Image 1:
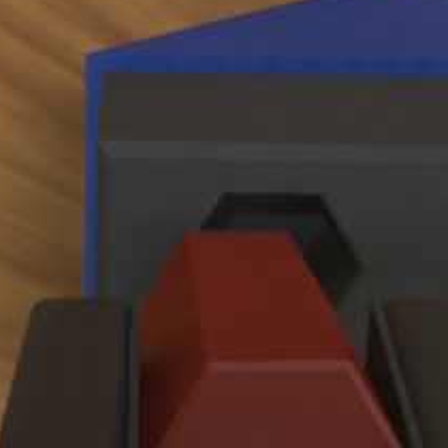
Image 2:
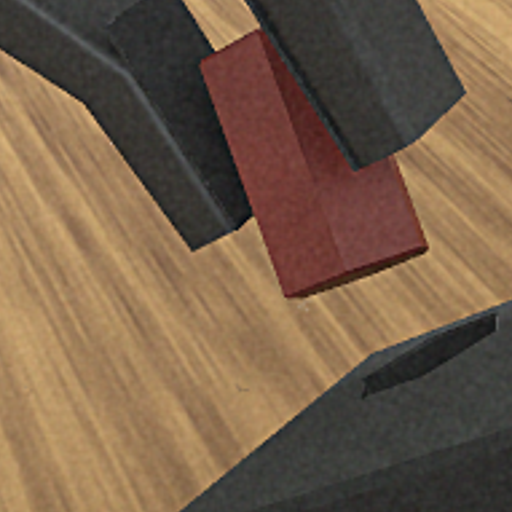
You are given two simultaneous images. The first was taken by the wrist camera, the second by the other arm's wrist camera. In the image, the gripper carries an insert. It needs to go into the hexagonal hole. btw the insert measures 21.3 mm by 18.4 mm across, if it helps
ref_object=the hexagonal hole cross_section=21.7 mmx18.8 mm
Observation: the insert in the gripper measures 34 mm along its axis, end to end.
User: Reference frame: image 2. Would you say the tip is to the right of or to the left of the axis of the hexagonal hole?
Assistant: Left
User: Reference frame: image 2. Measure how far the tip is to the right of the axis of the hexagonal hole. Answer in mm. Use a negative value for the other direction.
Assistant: -2.6
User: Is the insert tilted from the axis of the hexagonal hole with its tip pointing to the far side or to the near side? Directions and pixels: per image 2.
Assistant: Near side
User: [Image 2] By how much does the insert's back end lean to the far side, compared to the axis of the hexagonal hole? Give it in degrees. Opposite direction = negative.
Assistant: 10
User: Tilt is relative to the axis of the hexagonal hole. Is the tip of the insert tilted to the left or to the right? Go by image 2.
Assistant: The tip is tilted to the left.
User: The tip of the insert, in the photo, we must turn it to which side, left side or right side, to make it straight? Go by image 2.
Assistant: right
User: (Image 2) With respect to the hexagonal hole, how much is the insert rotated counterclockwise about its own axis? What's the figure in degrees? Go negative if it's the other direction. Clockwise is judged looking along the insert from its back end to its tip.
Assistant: 1
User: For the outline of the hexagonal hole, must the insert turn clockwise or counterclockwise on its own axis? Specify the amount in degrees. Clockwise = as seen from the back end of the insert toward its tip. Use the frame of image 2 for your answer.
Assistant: Clockwise, 1 deg
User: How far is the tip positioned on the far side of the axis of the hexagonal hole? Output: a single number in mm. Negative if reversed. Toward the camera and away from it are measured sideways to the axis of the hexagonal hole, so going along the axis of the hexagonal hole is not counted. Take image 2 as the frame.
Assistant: 4.6
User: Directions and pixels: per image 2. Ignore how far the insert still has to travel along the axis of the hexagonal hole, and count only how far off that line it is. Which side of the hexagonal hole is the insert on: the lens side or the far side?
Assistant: the far side
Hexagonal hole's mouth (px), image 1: (268, 268)
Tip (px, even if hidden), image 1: (235, 317)
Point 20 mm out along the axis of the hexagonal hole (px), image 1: (289, 380)
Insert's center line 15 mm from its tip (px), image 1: (251, 379)
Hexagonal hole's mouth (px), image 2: (426, 355)
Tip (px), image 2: (358, 275)
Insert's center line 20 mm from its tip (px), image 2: (306, 133)
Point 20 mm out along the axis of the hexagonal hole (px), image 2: (351, 220)
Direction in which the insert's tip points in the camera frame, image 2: [0.33, 0.94, -0.08]
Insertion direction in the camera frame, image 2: [0.50, 0.86, 0.06]
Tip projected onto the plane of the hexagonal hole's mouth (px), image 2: (405, 359)
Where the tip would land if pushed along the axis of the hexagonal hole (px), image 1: (227, 252)
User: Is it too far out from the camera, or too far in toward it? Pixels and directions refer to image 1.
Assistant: Too far in toward the camera, 2.9 mm.
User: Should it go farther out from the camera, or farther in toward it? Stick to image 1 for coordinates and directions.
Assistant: Farther out from the camera, 2.9 mm.
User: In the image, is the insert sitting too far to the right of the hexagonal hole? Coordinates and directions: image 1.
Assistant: No
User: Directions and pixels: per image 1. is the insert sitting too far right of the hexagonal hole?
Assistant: no
